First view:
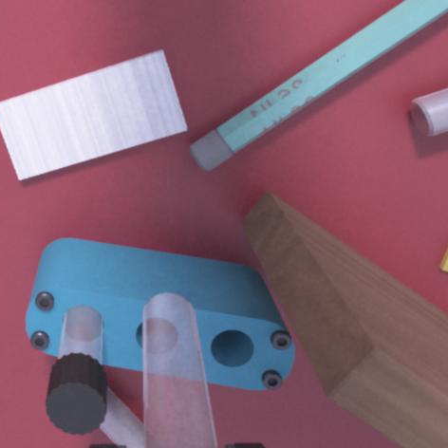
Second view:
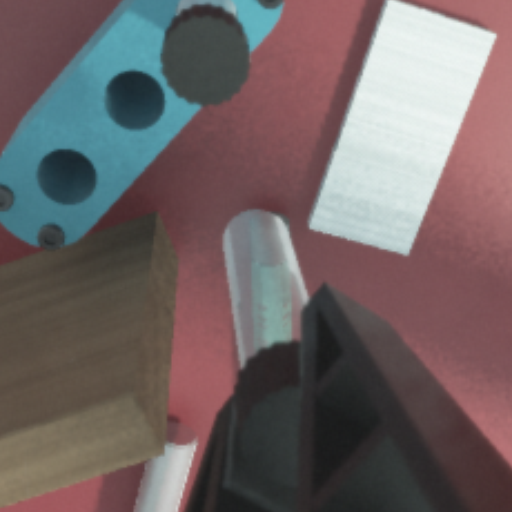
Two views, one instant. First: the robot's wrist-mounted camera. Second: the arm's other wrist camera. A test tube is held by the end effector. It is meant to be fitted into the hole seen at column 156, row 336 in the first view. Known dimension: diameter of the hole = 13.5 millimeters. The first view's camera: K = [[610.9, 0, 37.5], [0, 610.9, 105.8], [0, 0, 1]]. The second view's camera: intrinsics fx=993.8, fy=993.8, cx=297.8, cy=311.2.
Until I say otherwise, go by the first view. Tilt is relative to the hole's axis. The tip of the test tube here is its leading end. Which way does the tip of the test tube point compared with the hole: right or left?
Right
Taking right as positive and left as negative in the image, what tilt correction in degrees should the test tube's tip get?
-2°
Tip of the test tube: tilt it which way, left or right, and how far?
2° to the left
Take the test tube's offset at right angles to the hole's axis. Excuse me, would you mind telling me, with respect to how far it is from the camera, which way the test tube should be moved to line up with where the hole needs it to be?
Farther from the camera
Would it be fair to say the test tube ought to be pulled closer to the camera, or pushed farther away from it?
pushed
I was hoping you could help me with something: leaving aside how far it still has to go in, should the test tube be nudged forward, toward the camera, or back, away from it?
back
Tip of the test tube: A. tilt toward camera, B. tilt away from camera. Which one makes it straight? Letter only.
A
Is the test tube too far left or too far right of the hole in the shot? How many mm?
Right, 4.1 mm
